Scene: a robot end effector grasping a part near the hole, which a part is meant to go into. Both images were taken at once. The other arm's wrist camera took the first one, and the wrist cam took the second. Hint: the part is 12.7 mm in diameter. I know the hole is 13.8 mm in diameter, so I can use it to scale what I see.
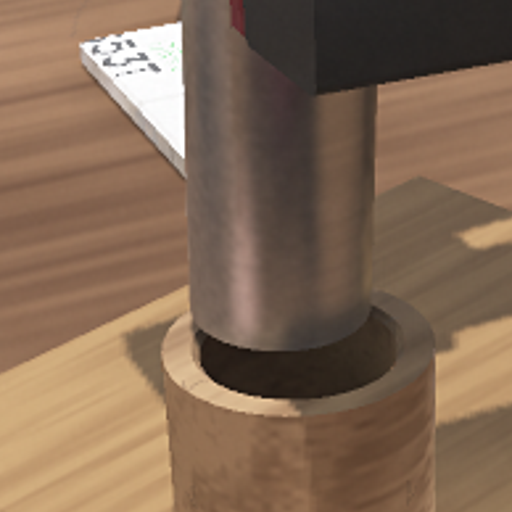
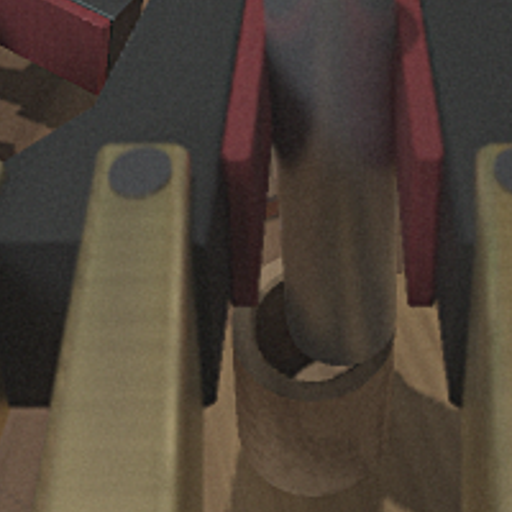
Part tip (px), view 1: [280, 304]
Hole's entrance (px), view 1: [297, 343]
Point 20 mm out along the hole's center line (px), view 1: [287, 71]
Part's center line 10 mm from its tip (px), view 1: [280, 175]
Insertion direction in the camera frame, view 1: [0.06, 0.83, 0.56]
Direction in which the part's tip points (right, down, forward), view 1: [0.02, 0.82, 0.58]
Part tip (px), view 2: [341, 311]
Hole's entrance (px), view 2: [313, 319]
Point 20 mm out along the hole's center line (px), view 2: [312, 185]
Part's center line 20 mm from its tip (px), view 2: [336, 180]
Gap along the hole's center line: 1.5 mm
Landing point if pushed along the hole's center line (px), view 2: [341, 321]
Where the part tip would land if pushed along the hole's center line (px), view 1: [280, 323]
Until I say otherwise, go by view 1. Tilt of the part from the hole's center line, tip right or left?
Left
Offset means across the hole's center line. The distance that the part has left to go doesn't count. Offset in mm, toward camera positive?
-3.0 mm
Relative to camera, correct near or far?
Near
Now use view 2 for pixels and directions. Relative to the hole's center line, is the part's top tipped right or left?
Left
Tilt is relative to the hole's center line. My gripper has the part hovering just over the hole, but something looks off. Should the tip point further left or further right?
Further left.
